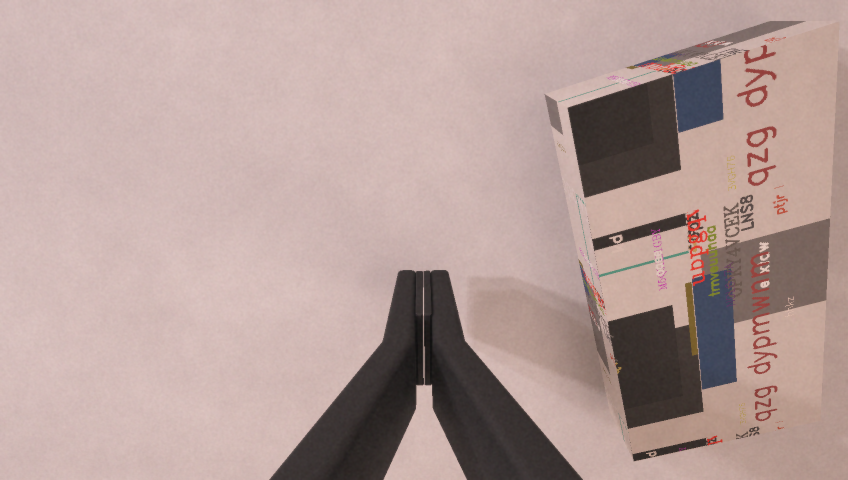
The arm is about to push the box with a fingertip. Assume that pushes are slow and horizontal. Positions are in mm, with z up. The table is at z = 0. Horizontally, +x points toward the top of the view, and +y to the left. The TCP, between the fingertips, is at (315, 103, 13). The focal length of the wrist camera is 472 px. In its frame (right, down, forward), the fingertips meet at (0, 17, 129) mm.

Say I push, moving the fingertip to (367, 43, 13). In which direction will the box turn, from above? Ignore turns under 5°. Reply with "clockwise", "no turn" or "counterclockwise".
clockwise

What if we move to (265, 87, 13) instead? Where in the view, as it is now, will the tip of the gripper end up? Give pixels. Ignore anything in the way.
(474, 439)
